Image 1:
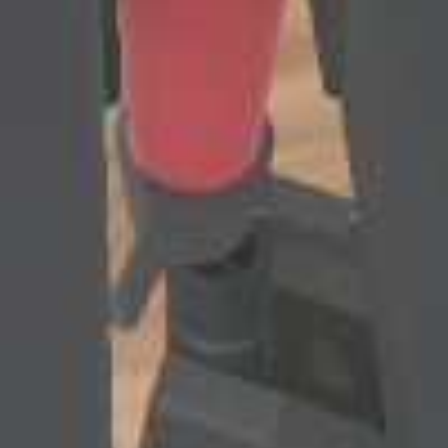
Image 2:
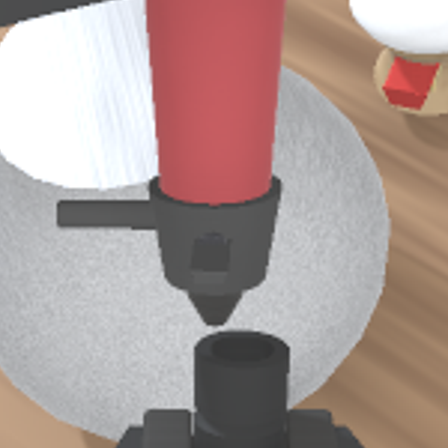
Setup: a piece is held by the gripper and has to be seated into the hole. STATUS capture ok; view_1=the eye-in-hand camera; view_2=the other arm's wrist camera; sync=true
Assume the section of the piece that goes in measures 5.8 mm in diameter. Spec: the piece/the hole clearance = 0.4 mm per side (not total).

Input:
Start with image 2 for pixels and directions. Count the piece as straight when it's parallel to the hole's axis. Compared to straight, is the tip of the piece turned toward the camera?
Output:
No
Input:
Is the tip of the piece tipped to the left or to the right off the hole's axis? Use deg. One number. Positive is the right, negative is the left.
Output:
1
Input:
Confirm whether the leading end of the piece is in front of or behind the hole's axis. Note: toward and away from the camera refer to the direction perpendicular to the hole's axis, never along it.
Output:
Behind
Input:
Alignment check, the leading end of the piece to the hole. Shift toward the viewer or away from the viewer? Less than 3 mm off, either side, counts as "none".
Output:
none
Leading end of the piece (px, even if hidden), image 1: (187, 250)
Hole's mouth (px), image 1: (219, 247)
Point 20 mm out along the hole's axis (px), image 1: (219, 83)
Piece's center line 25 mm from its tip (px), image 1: (199, 48)
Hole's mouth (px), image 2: (242, 348)
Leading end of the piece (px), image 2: (215, 321)
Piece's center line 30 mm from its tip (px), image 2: (215, 26)
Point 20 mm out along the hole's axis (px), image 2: (248, 156)
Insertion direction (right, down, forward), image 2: [-0.01, 0.92, 0.39]
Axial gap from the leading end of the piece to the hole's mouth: 2.1 mm
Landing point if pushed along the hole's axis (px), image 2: (214, 340)
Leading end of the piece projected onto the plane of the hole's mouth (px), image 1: (187, 267)
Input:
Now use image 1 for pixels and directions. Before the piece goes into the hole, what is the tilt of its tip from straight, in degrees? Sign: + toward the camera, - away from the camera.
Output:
-2°
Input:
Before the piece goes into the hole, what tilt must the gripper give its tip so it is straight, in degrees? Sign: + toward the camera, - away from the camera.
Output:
+2°
